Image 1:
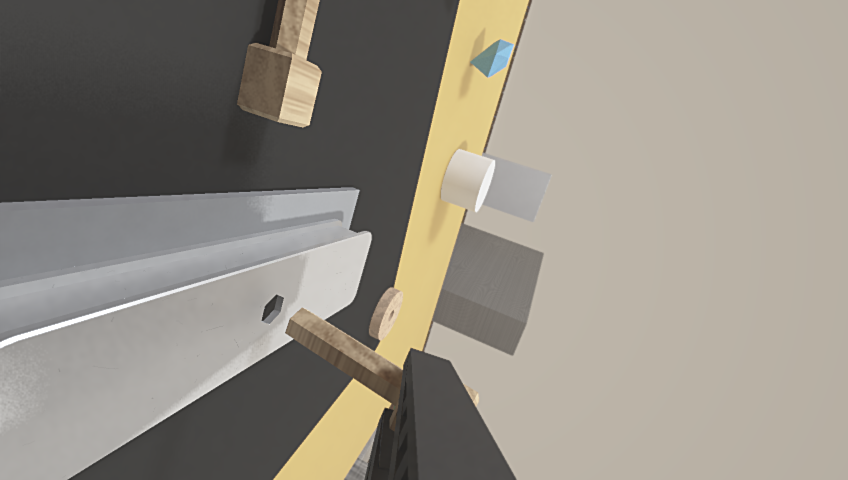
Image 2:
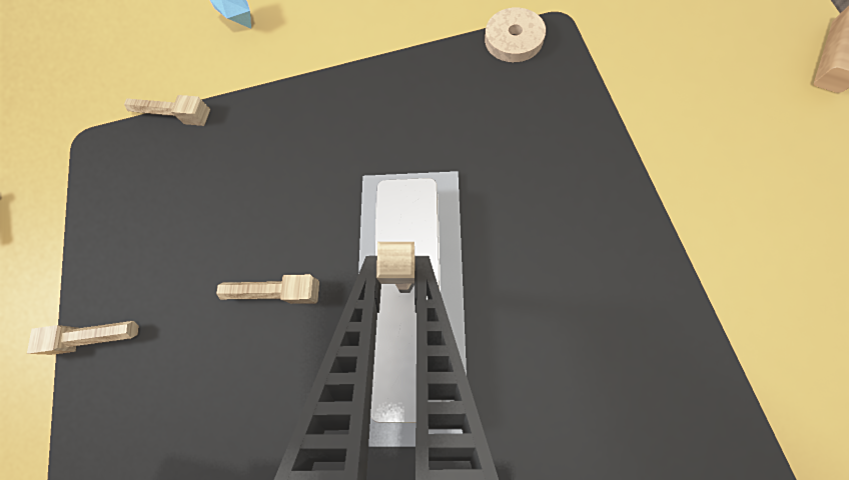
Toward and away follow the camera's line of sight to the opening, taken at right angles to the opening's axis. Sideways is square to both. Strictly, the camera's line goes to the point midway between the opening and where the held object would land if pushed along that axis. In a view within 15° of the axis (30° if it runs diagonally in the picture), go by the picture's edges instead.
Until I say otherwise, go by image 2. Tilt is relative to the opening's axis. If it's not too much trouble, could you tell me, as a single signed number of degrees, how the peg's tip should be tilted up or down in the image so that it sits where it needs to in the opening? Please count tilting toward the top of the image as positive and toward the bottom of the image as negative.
-4.5°
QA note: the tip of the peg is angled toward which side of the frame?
Left
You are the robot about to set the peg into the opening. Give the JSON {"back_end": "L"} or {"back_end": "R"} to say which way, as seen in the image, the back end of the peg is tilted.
{"back_end": "R"}
